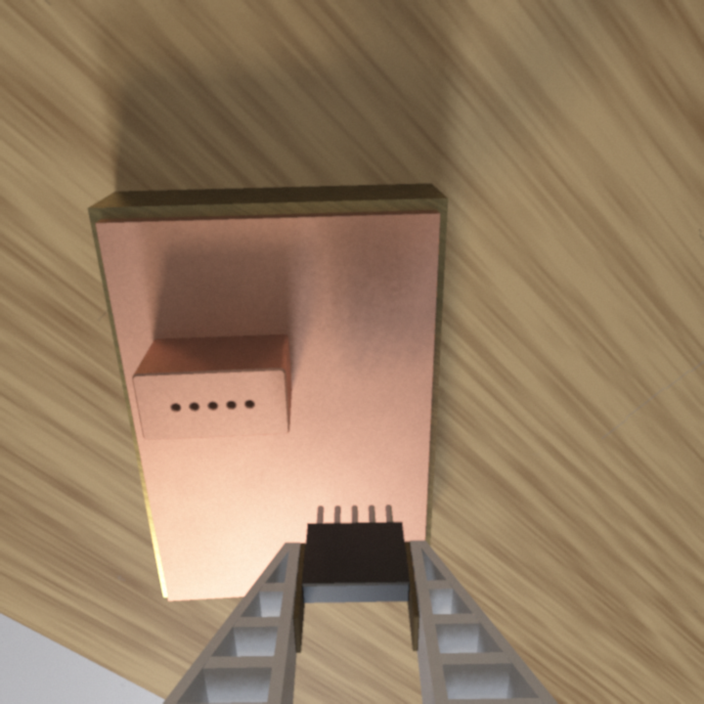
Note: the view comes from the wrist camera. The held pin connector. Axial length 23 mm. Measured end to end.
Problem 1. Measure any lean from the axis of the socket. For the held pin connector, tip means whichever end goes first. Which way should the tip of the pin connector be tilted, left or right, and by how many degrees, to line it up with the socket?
Left, 3 degrees
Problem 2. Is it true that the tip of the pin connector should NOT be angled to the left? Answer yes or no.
no
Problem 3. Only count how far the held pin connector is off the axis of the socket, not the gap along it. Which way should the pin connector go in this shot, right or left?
It should go left.
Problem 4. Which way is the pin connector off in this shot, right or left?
It's off to the right.
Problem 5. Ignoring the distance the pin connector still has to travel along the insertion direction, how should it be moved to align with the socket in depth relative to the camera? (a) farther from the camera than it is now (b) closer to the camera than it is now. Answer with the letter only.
b
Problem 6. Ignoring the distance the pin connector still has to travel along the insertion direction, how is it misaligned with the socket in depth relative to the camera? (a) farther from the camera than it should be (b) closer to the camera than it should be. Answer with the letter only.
a
